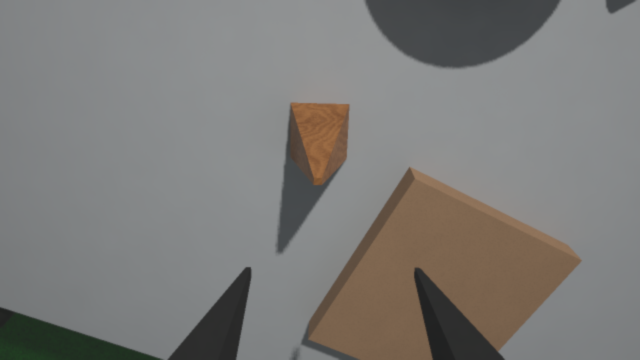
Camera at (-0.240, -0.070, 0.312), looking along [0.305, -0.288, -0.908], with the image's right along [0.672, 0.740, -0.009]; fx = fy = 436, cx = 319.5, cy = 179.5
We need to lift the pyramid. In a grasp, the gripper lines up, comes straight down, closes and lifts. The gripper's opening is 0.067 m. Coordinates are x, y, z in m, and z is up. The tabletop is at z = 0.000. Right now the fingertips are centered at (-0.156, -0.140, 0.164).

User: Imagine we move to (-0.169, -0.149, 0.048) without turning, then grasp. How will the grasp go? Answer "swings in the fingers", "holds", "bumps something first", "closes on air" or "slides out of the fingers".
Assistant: holds

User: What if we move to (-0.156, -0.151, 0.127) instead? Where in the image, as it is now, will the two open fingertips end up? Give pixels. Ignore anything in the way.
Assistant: (247, 237) and (382, 237)

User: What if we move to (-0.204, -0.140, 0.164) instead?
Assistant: (160, 194) and (337, 194)

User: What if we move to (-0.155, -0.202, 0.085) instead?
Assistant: (203, 248) and (311, 248)
